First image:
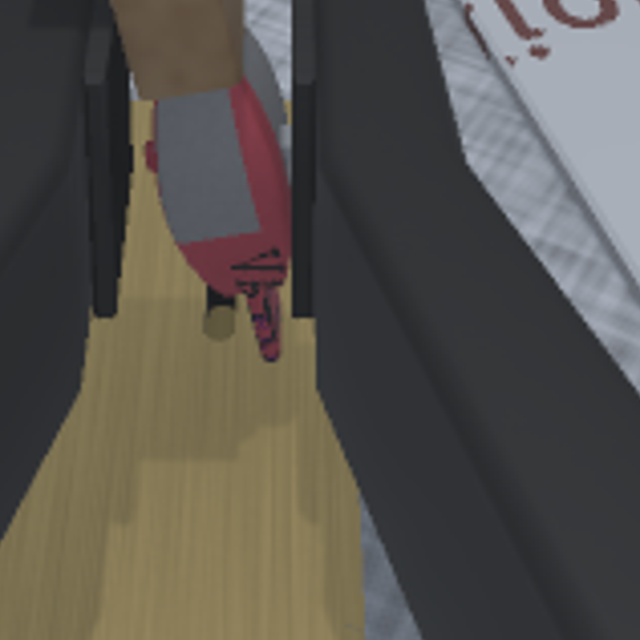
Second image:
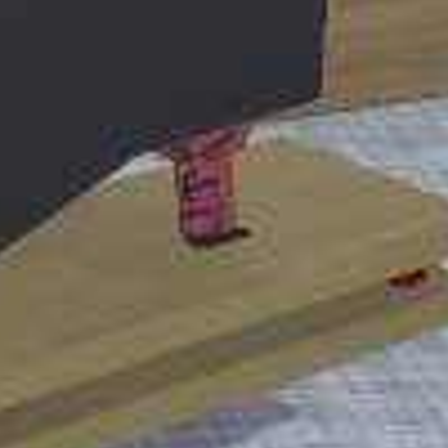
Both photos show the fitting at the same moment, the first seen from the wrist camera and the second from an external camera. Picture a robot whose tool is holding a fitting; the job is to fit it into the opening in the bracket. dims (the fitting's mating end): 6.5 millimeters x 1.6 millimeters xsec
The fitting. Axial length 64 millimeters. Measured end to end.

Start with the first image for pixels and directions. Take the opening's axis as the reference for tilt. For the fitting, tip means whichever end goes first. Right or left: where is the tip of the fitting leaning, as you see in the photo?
right

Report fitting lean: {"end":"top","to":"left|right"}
{"end":"top","to":"left"}

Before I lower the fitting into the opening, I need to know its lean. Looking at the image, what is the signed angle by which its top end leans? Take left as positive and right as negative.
12°

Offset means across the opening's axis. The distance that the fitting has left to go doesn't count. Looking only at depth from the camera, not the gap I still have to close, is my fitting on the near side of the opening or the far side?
It's on the near side.

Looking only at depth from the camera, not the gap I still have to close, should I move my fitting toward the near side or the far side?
Toward the far side.

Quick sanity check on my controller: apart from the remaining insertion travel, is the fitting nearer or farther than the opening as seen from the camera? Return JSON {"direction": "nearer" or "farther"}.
{"direction": "nearer"}

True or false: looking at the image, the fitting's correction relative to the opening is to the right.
False

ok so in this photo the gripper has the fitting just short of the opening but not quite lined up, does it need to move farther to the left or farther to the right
farther to the left
